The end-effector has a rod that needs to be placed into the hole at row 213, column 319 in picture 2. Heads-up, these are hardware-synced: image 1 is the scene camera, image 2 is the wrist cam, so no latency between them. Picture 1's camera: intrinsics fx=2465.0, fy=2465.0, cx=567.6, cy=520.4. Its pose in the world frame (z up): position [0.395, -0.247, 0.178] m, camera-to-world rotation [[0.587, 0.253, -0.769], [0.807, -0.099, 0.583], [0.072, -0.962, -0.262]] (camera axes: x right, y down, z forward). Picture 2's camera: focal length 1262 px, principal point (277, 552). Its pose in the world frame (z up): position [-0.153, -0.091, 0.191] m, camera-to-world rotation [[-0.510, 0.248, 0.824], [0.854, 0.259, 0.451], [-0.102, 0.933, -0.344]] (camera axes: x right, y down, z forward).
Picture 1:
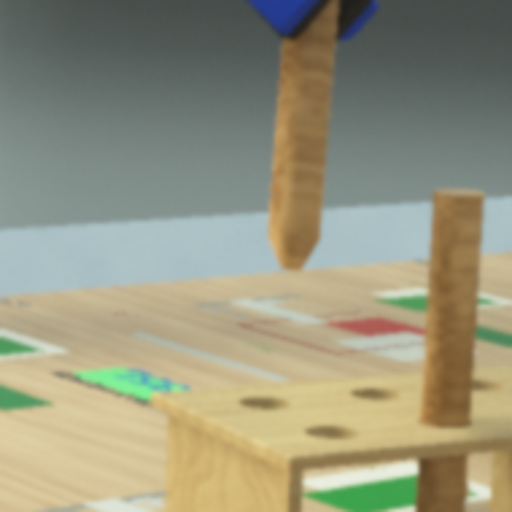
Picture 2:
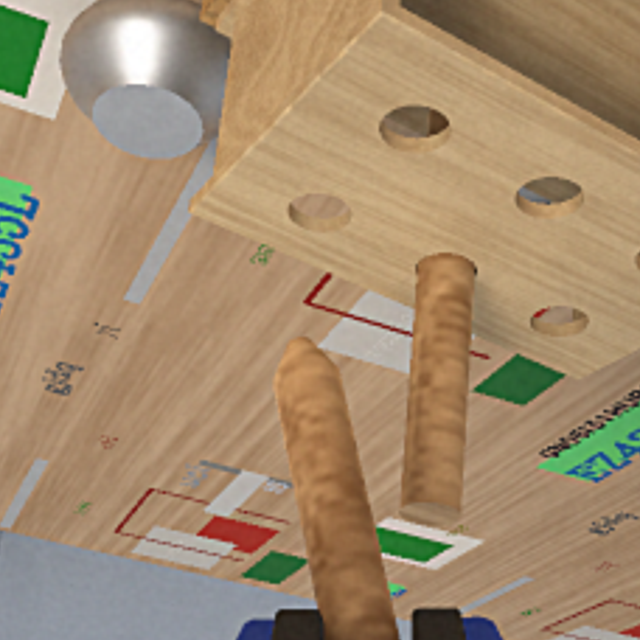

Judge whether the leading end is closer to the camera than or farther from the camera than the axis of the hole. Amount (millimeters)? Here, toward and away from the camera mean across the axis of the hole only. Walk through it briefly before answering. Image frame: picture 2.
Picture 2: leading end at (299, 345), hole at (319, 213)
Picture 1: leading end at (291, 269), hole at (331, 432)
Let g be the gap along the axis, d the offset away from picture 2's camera, and s the offset to the right in picture 2
s ≈ -0.9 mm
In picture 2 it looks 19.0 mm out along the axis: 0.82 g + 0.58 d = 19.0
In picture 1 it looks -9.2 mm across the axis (right is positive): 0.87 d + 0.5 s = -9.2
Solving: g = 30.3 mm, d = -10.1 mm
Final answer: 10.1 mm closer
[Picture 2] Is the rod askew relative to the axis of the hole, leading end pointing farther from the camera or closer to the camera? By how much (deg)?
7 deg farther
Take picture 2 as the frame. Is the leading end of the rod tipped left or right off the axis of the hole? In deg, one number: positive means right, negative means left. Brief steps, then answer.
Leading end at (299, 345)
30 mm back along its center line: (336, 522)
If it were straight, that would be at (278, 533)
The difference has a component of 56.1 px right
At about 7.21 px/mm, that's 56.1 / 7.21 = 7.8 mm
Its rear end leans asin(7.8 / 30) = 15° that way, so its leading end points left
Final answer: -15
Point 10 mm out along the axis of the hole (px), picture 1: (334, 381)
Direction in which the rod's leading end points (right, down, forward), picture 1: [-0.08, 1.00, -0.02]
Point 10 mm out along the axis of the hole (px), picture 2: (314, 265)
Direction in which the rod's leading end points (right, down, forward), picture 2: [-0.16, -0.88, 0.44]
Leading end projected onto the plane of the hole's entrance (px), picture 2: (318, 174)
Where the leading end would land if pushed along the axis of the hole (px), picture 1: (284, 425)
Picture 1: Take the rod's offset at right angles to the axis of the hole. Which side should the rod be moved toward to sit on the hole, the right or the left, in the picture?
right
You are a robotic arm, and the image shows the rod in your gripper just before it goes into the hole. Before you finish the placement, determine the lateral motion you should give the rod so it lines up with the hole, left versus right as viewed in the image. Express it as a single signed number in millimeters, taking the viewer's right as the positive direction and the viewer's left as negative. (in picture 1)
+9.1 mm
